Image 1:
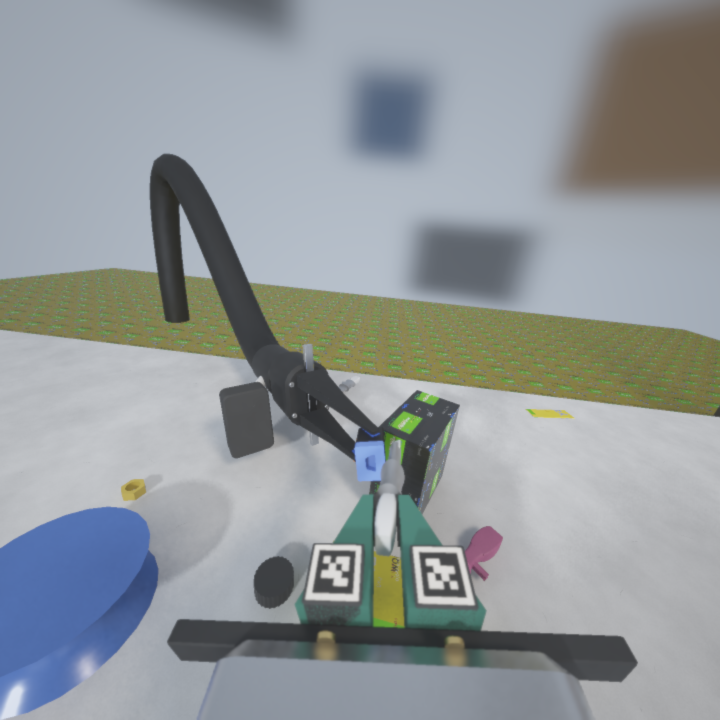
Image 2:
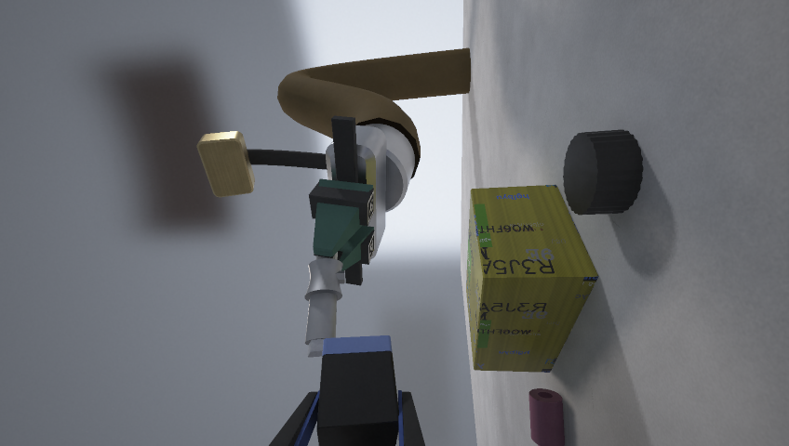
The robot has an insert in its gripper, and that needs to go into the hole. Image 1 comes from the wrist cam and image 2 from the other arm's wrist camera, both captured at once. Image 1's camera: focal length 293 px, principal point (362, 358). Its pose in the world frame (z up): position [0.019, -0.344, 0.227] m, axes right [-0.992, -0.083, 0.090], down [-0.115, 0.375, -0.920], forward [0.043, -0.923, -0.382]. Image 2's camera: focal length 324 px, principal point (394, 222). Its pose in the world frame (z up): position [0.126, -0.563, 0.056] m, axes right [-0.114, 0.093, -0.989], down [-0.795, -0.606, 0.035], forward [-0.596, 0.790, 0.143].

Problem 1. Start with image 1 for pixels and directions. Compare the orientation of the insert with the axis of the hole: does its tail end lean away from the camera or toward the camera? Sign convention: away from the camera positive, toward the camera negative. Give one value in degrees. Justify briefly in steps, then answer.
Tip at (396, 447)
50 mm back along its center line: (388, 502)
If it were straight, that would be at (401, 502)
The difference has a component of 0.9 px away from the camera
At about 2.03 px/mm, that's 0.9 / 2.03 = 0.4 mm
Its tail end leans asin(0.4 / 50) = 0° that way
Final answer: 0

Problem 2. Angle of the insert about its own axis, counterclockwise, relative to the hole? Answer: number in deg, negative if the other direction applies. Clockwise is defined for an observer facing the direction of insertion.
-3

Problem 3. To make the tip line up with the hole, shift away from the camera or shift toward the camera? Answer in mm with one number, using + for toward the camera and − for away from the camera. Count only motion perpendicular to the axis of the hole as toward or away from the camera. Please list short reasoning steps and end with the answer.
Image 1: tip at (396, 447), hole at (370, 463)
Image 2: tip at (319, 353), hole at (357, 351)
Let g be the gap along the axis, d the offset away from image 1's camera, and s the offset to the right in image 1
s ≈ 16.2 mm
In image 1 it looks -10.3 mm out along the axis: 0.5 g + 0.86 d - 0.07 s = -10.3
In image 2 it looks 0.1 mm out along the axis: 0.84 g + 0.02 d - 0.54 s = 0.1
Solving: g = 10.9 mm, d = -17.0 mm
Final answer: -17.0
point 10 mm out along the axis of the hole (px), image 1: (370, 472)
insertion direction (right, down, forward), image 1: [0.06, -0.18, 0.98]
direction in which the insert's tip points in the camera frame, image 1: [0.18, -0.19, 0.97]
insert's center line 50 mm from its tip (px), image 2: (325, 265)
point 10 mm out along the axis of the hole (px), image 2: (356, 329)
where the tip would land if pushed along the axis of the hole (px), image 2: (317, 378)
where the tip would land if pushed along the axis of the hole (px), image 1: (395, 439)
